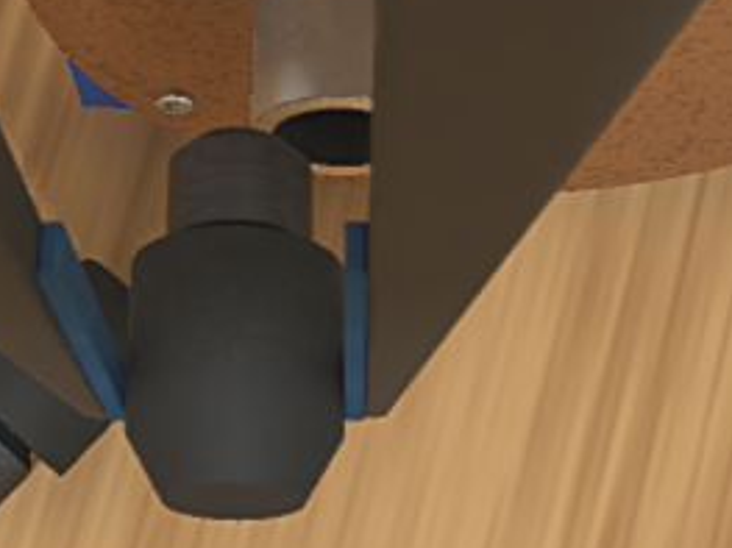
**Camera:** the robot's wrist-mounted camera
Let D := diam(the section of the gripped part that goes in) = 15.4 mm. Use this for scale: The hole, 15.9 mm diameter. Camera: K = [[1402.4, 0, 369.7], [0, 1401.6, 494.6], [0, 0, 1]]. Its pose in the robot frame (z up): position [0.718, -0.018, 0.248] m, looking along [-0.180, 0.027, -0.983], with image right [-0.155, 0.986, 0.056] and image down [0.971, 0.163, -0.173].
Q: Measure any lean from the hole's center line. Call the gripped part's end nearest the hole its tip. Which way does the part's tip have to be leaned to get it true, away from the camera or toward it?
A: Toward
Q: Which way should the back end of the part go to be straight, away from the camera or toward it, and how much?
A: Away from the camera, 5 degrees.
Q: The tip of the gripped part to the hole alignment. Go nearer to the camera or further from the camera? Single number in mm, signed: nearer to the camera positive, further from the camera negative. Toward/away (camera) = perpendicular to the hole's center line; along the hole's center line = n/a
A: -6
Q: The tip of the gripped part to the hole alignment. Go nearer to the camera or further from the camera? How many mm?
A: 6 mm further
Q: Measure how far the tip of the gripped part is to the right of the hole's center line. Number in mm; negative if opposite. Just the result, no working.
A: -11
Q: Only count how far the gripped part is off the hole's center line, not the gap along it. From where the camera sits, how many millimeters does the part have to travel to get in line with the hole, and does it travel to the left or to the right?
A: 11 mm, to the right
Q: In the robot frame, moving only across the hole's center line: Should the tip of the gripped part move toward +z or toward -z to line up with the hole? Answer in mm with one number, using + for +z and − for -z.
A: -6
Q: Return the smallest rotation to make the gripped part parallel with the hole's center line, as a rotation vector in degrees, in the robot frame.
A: [-1, 5, 0]
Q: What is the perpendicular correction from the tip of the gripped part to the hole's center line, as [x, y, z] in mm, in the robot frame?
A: [-1.7, 10.8, -6.0]
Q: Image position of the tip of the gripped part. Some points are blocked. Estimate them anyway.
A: [241, 152]
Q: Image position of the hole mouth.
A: [341, 138]
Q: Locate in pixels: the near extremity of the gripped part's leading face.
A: [239, 126]
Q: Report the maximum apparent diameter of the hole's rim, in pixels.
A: 141
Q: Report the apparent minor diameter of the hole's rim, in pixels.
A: 60
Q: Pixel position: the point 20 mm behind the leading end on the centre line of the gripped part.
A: [237, 326]
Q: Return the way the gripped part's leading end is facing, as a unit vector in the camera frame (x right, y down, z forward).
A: [-0.01, -0.96, 0.27]
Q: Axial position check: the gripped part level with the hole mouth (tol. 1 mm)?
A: no
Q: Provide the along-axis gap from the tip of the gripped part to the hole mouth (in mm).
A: 5
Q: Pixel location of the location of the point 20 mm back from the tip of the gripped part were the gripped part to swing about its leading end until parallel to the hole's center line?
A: [237, 333]
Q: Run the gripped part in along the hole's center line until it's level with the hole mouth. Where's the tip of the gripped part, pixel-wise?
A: [242, 111]
